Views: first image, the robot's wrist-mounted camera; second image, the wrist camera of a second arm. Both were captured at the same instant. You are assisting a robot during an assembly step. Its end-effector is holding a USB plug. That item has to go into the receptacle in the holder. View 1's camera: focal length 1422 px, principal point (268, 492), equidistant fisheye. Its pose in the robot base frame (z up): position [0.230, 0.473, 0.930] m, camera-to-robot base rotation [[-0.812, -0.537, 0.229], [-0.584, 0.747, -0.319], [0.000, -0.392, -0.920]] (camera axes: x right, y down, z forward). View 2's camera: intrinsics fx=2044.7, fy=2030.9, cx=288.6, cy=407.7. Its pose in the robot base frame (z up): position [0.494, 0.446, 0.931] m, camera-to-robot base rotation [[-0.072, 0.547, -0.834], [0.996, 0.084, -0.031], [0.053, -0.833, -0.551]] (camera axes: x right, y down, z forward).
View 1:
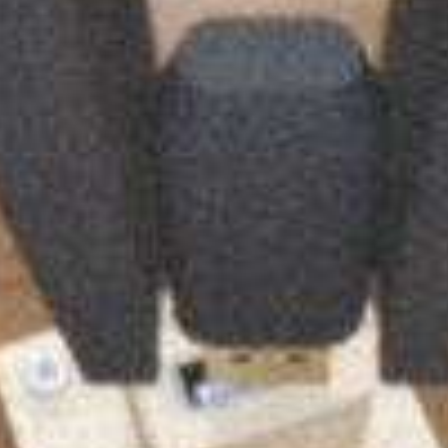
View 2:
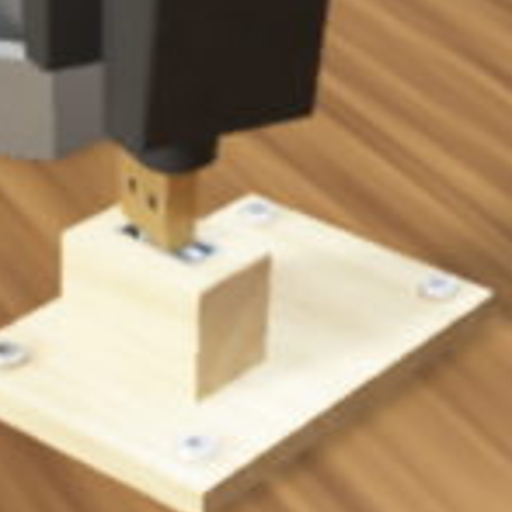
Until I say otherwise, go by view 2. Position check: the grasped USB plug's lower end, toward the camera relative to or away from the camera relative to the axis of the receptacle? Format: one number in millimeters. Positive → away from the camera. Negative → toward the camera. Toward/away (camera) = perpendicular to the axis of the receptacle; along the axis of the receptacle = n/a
2.3
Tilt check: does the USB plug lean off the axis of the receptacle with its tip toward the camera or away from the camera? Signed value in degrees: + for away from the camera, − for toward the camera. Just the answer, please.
0.0
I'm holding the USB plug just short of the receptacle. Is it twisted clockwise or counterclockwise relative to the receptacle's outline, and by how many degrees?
Clockwise, 21.0 degrees.
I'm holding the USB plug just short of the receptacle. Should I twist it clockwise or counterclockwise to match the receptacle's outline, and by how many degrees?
Counterclockwise, 21.0 degrees.
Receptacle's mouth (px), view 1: (241, 366)
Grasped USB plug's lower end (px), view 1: (268, 366)
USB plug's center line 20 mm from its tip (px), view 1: (268, 256)
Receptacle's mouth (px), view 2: (167, 240)
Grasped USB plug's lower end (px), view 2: (157, 230)
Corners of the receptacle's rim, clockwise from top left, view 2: (116, 231), (142, 217), (218, 249), (192, 264)
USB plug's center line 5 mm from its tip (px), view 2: (158, 194)
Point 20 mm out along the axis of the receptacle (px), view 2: (170, 94)
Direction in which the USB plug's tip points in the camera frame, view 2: [-0.05, 0.83, 0.55]
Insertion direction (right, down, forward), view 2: [-0.05, 0.83, 0.55]
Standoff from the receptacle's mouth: 0.1 mm
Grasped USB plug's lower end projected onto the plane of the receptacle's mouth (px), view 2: (157, 231)
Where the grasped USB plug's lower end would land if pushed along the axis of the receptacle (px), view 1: (268, 367)
